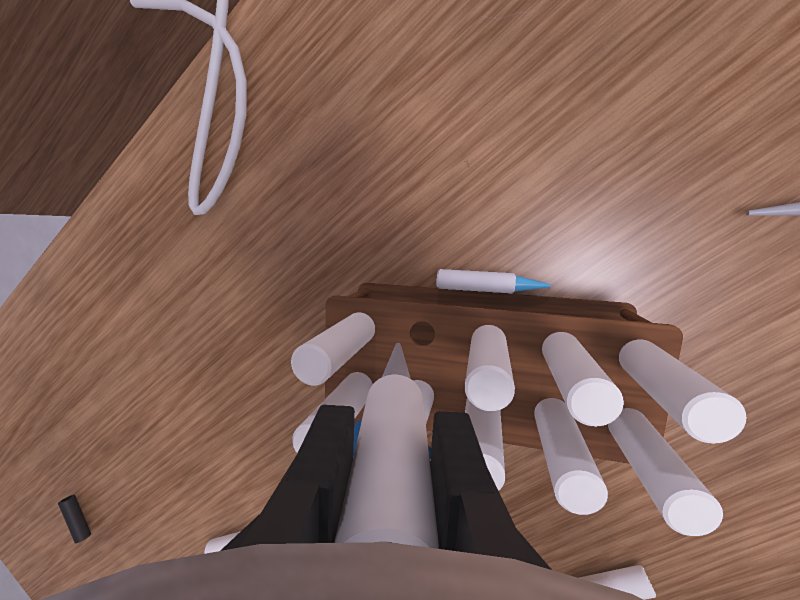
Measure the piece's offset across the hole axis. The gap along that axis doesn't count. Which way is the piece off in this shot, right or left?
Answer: It's off to the left.
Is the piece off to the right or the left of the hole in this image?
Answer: The left
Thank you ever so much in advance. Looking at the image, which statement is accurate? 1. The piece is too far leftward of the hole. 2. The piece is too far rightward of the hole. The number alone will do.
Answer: 1
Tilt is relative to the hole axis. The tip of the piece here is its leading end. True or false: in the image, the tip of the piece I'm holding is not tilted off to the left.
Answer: False
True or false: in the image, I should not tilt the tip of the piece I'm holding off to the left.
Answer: True
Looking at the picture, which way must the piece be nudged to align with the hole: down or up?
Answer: Down
